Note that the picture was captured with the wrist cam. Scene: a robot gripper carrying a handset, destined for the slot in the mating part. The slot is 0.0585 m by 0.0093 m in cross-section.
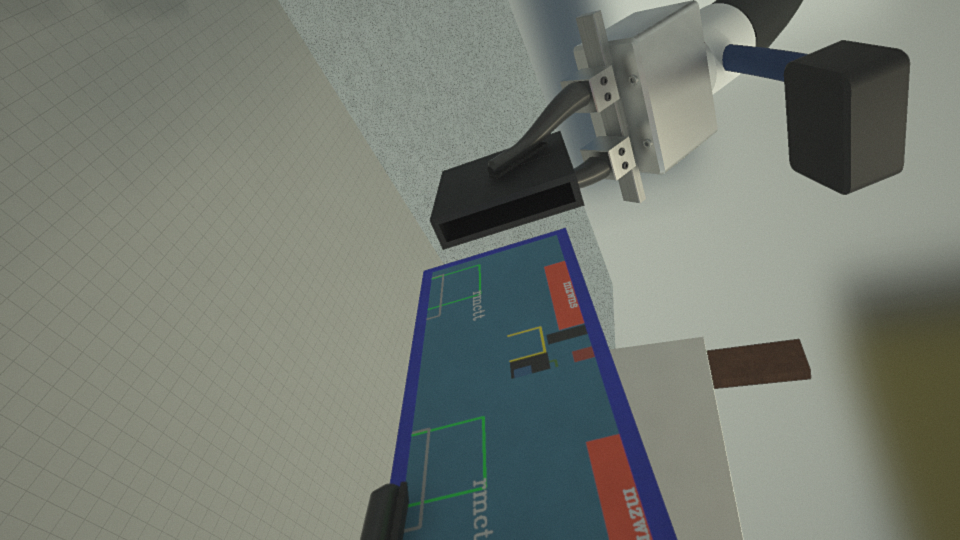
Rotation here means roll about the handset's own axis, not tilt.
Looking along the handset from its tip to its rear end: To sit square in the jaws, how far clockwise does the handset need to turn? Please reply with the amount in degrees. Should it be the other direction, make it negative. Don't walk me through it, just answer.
-19
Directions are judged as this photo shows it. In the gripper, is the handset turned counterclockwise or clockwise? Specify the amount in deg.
19° counterclockwise
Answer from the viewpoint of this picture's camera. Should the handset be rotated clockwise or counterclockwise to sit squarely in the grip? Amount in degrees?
19° clockwise
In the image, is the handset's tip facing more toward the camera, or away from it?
Away
